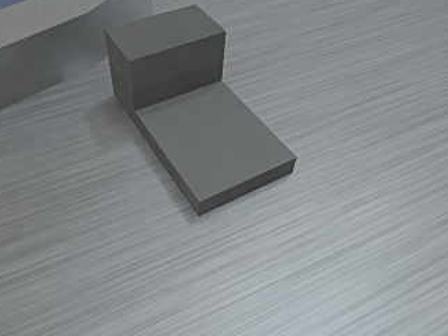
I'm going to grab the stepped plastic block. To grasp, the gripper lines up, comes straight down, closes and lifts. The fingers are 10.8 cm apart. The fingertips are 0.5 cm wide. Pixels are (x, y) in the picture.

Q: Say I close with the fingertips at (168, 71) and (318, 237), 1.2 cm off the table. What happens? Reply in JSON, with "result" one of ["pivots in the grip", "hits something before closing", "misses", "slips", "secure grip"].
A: {"result": "hits something before closing"}
